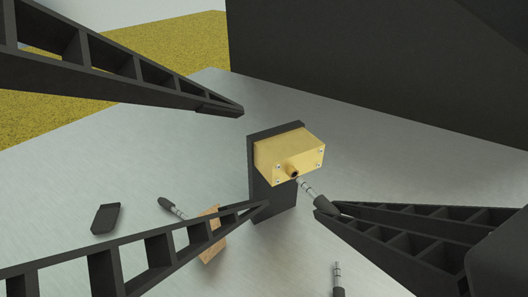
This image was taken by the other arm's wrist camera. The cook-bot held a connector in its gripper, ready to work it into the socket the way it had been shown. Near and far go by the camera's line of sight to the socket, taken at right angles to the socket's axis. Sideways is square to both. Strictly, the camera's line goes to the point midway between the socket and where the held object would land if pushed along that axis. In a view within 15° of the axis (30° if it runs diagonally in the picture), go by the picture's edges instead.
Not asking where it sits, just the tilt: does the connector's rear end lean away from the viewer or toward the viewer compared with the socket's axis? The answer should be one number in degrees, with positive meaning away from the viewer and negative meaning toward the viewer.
0
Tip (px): (298, 178)
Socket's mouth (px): (294, 174)
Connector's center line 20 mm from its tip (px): (311, 192)
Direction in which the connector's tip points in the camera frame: [-0.49, -0.52, 0.70]
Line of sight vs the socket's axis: 54 degrees
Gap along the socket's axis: 6.1 mm
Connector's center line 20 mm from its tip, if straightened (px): (311, 192)
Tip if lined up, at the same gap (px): (298, 178)
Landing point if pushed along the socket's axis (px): (294, 174)
